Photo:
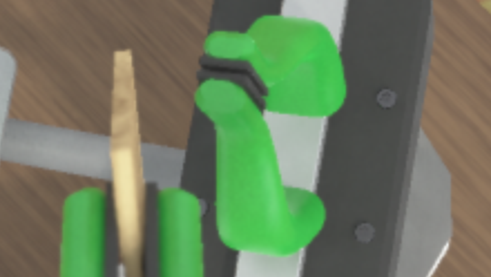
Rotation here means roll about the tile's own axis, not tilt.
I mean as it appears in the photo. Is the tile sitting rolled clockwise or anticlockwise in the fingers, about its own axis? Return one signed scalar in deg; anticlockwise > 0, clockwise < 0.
5.5
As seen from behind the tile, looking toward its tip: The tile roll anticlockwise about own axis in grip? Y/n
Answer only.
yes
